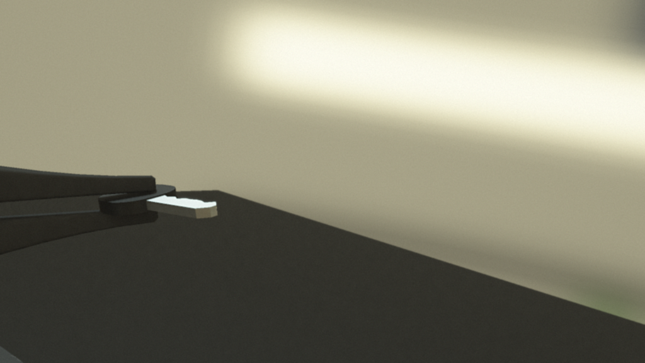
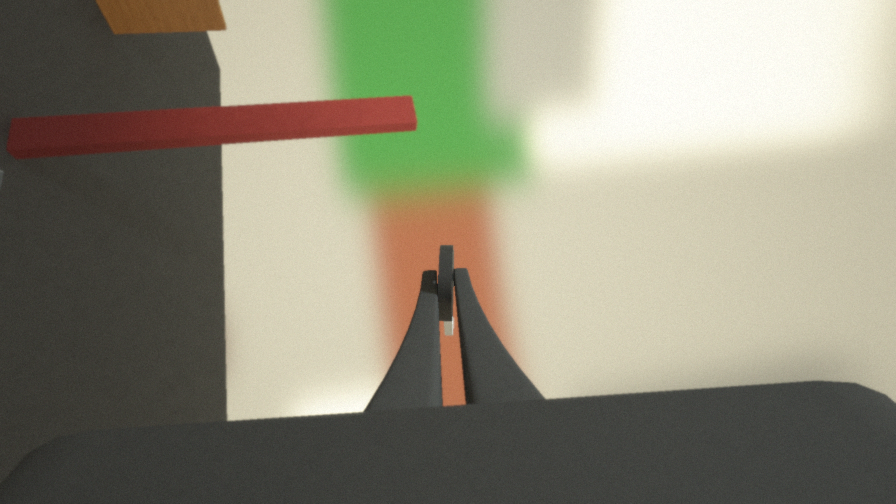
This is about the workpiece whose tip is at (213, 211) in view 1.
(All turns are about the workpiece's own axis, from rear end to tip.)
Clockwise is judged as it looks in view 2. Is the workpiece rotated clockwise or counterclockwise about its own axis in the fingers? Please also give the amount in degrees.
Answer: clockwise, 6°

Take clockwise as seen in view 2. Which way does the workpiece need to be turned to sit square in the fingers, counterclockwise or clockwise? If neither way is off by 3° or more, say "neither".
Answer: counterclockwise
